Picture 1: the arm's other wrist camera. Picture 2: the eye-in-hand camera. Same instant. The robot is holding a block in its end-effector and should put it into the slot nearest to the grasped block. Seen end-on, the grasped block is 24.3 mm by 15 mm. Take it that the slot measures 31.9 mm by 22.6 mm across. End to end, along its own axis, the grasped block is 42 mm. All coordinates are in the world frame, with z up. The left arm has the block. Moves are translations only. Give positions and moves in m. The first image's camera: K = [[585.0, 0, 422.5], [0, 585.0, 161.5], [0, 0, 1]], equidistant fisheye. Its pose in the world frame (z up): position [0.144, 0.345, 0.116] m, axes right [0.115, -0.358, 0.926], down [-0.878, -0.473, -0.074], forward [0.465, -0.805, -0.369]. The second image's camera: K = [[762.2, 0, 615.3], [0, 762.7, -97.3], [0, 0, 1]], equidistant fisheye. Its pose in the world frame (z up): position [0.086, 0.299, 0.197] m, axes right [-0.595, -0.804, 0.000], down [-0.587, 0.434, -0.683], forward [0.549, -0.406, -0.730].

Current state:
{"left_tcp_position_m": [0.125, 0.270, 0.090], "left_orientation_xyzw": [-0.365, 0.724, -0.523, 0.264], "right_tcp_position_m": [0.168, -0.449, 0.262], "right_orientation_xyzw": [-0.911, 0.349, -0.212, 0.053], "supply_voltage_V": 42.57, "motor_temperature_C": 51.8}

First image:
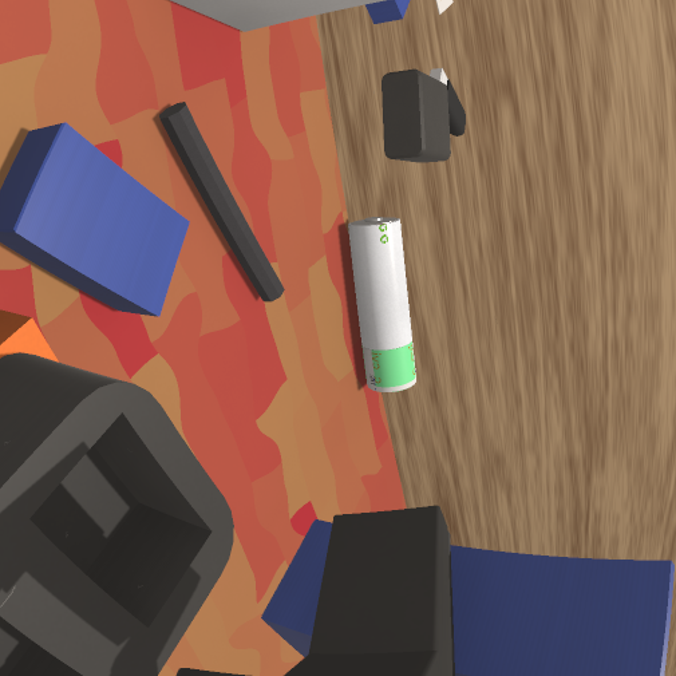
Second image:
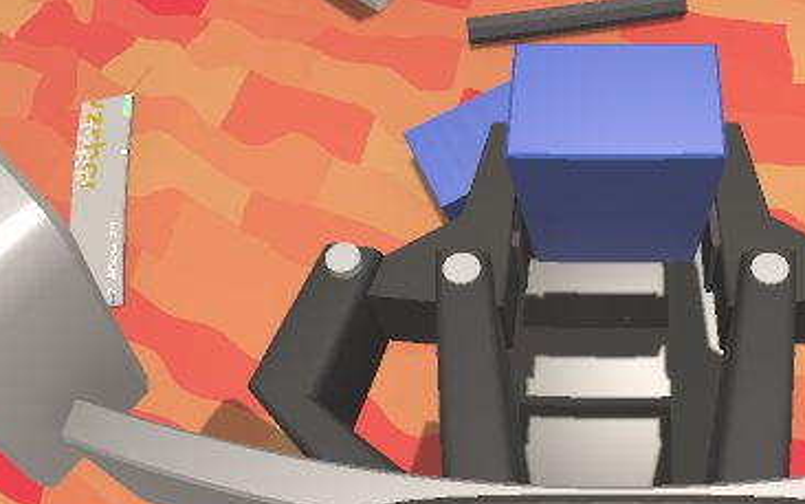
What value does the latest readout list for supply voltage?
42.57 V

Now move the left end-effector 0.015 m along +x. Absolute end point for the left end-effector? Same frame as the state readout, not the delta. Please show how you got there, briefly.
Now at [0.125, 0.270, 0.090]
Move by [0.015, 0.000, 0.000]
x: 0.125 + 0.015 = 0.140
y: 0.270 + 0.000 = 0.270
z: 0.090 + 0.000 = 0.090
Answer: [0.140, 0.270, 0.090]

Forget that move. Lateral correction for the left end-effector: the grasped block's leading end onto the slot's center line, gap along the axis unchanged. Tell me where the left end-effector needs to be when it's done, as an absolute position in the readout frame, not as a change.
[0.127, 0.274, 0.090]
